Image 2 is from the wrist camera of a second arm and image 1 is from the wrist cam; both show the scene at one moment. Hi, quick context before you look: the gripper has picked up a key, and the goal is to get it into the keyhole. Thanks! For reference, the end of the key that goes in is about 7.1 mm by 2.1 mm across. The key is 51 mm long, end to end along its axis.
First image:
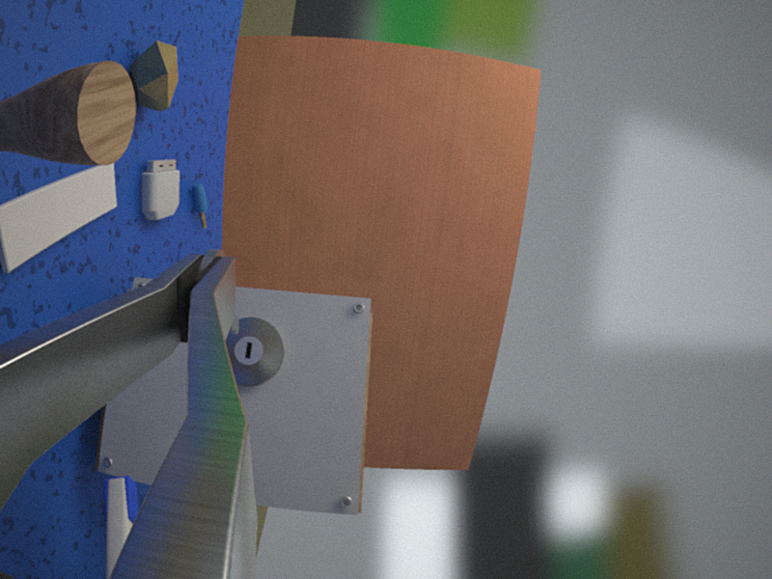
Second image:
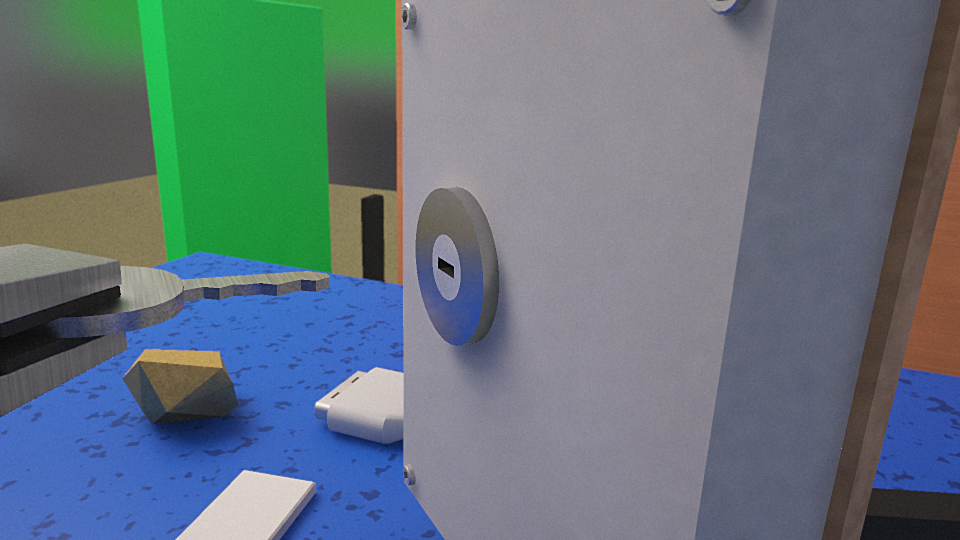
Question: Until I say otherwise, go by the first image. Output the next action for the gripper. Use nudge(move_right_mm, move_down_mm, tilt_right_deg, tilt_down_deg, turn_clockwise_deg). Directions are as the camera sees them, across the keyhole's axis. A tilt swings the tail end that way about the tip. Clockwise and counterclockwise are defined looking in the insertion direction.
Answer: nudge(0.5, 2.4, -3, 0, 0)
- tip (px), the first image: (236, 329)
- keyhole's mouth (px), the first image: (248, 350)
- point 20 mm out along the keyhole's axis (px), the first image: (238, 337)
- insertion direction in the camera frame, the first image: [-0.11, 0.39, 0.91]
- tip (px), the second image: (328, 280)
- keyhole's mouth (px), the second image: (446, 267)
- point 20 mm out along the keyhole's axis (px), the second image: (347, 279)
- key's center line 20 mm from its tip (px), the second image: (213, 289)
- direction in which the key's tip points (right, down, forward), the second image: [0.88, -0.07, 0.46]
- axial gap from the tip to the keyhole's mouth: 23.0 mm
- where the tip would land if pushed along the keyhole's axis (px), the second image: (441, 267)
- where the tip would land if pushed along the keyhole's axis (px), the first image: (248, 345)
